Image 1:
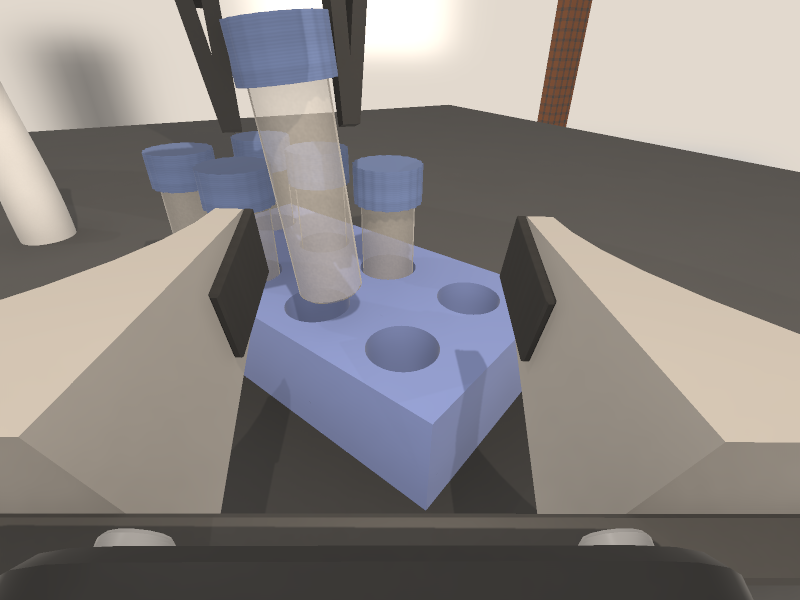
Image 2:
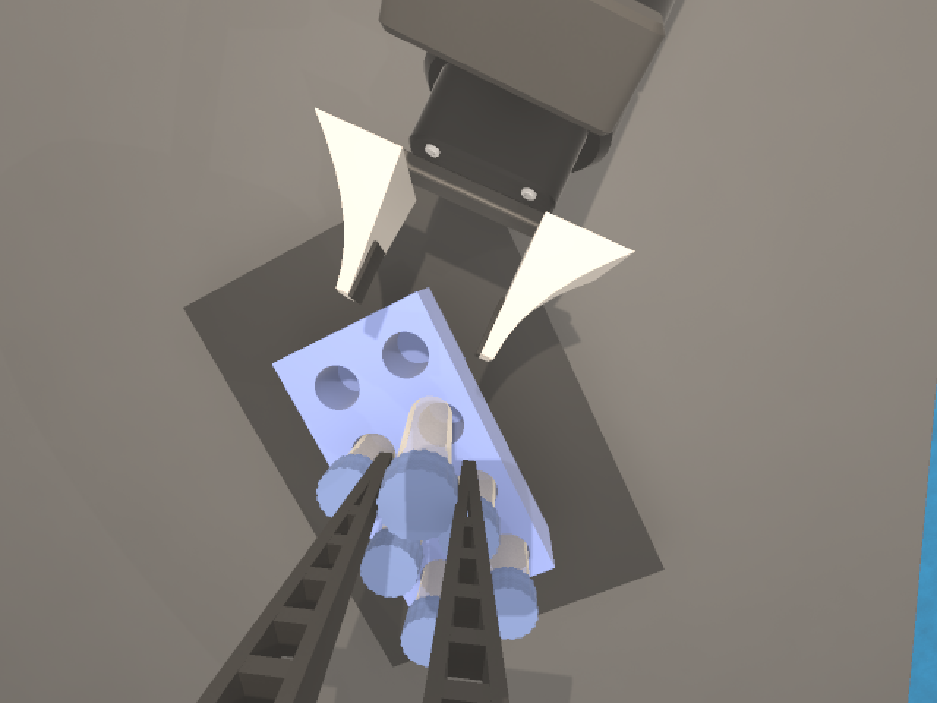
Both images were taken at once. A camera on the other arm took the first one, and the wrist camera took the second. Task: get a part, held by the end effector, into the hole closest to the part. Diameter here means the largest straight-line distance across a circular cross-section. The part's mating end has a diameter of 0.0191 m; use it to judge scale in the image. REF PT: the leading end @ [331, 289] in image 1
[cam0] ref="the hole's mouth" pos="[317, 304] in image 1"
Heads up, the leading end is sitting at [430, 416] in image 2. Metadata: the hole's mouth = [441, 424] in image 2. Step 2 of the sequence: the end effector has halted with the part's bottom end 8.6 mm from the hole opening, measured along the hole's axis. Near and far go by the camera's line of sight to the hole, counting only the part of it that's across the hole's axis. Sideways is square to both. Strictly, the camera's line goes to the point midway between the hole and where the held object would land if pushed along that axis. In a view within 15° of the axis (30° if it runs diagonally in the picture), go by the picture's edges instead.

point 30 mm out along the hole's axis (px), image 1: [308, 216]
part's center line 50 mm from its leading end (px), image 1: [294, 111]
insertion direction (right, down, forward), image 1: [-0.01, 0.85, 0.53]
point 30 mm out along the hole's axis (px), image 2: [430, 451]
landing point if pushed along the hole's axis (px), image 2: [433, 409]
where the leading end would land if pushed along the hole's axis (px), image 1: [333, 312]
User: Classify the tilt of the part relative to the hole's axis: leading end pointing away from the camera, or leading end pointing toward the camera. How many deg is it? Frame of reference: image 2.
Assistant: toward, 0.3 degrees
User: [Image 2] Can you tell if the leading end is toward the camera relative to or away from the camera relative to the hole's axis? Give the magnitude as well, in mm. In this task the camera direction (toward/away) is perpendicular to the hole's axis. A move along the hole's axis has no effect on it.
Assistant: toward, 5.2 mm
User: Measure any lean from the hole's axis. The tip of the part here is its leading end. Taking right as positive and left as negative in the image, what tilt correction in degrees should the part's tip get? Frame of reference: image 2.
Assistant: 6.2°
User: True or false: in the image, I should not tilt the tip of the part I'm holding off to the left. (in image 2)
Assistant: True
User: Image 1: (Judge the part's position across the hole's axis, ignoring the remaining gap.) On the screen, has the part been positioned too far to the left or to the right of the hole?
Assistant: It has been positioned too far to the right.
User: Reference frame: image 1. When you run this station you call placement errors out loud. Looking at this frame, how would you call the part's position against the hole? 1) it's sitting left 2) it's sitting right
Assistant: 2
